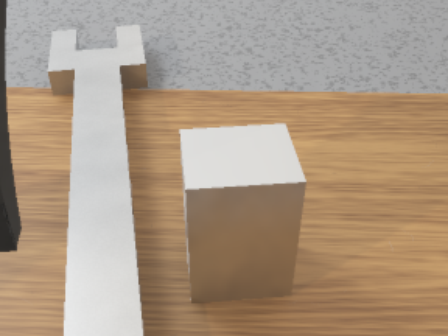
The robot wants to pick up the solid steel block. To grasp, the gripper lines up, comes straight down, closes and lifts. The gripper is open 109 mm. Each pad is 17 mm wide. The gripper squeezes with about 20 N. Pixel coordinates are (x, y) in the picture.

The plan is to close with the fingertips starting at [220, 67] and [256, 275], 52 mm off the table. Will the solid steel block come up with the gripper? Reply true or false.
false
